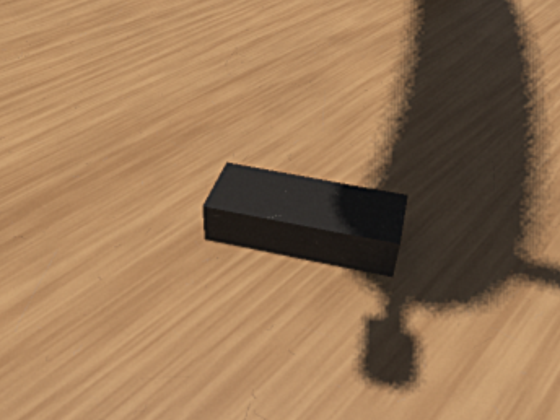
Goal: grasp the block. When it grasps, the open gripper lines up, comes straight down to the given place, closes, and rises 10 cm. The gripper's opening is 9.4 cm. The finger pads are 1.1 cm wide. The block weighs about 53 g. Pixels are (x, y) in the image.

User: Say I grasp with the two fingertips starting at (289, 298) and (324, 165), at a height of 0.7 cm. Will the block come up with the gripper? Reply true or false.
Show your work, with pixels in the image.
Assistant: Way in: clear.
The fingers overlap it by 1.3 cm from their tips.
Width at the pads: 3.4 cm
Once gripped, the pads press on it head-on.
Weight: about 53 g
Center of mass: (306, 217), 0.2 cm horizontally from the middle of where it's gripped
The pads can hold that.
Answer: true
